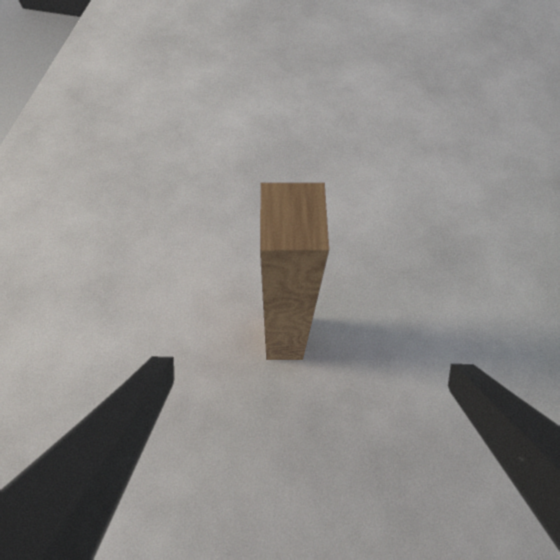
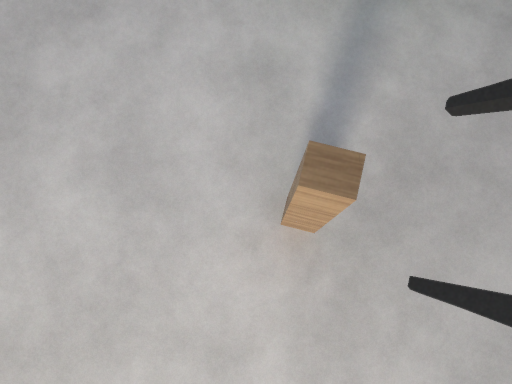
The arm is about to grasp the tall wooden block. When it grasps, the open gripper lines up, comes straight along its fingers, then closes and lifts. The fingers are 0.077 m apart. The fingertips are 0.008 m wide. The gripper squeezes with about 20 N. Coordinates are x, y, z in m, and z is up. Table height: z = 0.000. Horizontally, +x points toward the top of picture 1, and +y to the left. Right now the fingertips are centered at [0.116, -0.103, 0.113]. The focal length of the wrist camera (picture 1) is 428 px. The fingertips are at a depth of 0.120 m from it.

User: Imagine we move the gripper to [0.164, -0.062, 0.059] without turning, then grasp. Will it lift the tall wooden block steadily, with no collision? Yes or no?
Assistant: No

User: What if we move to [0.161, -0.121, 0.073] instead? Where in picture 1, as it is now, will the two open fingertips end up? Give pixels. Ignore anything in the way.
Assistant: [251, 283] and [438, 287]
